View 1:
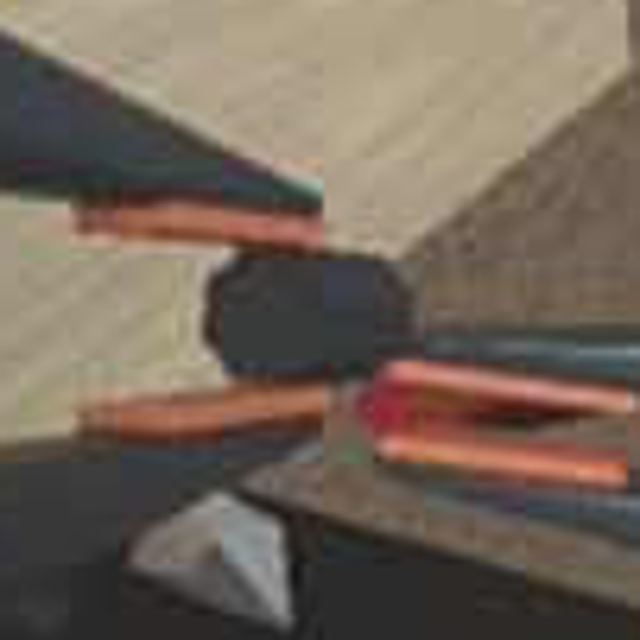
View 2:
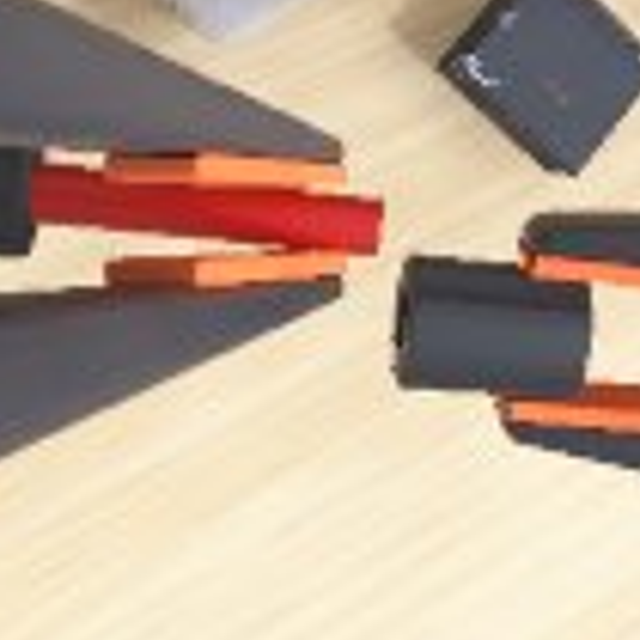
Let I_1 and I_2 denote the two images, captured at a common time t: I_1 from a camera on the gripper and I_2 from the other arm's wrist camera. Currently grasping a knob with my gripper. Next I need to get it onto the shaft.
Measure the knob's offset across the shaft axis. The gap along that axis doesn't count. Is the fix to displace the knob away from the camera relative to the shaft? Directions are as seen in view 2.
No

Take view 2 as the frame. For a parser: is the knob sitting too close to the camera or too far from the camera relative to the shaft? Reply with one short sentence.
It is too far from the camera.

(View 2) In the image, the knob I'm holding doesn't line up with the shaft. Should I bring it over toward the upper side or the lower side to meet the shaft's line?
upper

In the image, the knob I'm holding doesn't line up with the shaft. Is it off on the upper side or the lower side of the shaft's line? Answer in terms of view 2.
lower

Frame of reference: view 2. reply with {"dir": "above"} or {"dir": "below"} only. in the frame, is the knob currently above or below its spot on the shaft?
{"dir": "below"}
